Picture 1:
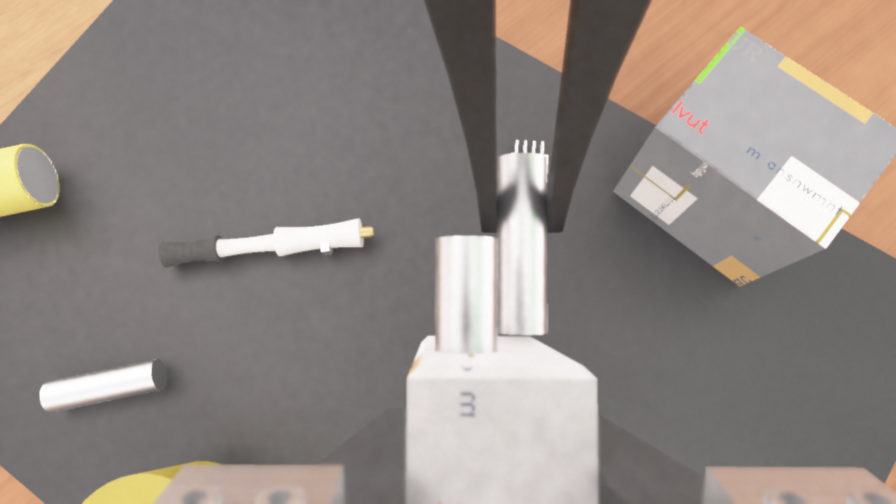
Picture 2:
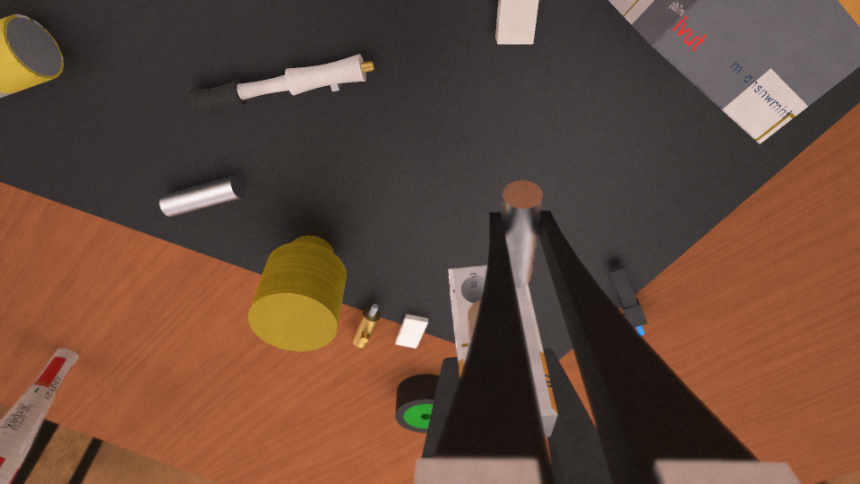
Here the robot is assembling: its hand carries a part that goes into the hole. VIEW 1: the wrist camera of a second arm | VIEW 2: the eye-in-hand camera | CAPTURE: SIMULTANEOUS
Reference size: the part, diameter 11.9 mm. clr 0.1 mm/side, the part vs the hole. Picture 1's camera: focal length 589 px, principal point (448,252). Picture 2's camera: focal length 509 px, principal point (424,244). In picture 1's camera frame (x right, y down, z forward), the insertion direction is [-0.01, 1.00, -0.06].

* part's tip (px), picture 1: (521,332)
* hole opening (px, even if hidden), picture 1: (462,339)
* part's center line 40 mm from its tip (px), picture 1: (521,166)
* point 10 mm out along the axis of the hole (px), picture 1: (462,296)
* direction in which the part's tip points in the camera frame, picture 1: [-0.01, 1.00, -0.06]
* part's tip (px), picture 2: (515,274)
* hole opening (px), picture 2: (477,289)
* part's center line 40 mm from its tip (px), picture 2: (522,198)
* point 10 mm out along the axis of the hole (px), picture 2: (477,273)
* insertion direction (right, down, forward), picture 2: [0.08, 0.62, 0.78]
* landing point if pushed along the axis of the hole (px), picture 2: (514,276)
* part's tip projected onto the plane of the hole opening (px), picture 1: (521,338)

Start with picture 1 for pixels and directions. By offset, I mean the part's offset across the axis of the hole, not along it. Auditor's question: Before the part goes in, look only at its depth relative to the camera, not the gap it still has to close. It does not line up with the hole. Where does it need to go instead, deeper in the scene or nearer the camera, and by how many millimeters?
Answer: Nearer the camera, 5.3 mm
